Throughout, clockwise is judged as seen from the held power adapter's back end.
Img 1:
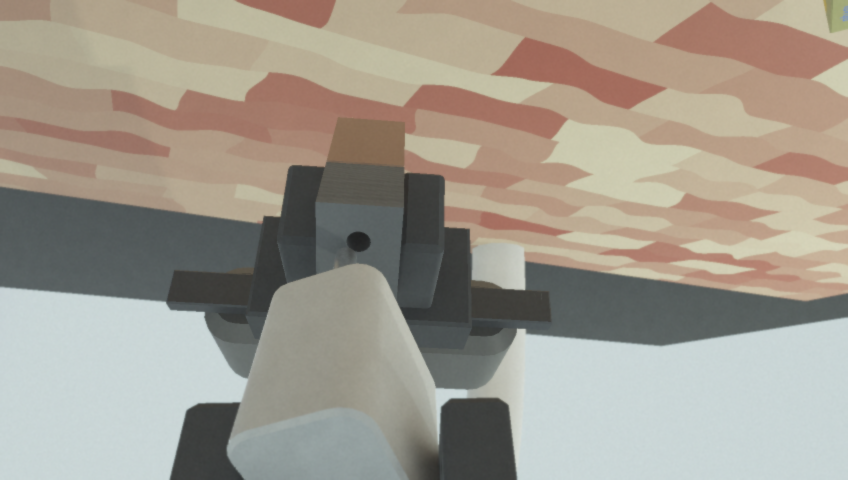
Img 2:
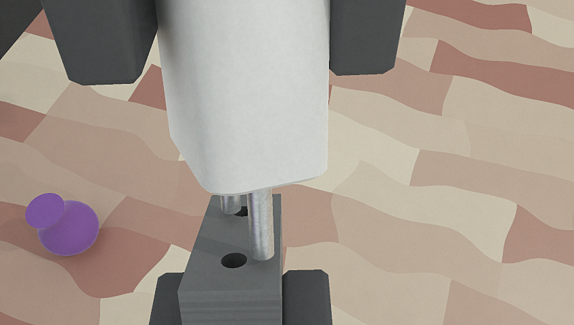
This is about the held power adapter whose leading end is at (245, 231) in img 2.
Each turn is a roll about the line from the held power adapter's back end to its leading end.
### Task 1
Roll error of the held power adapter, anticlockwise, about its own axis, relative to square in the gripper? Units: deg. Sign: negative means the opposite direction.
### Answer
19
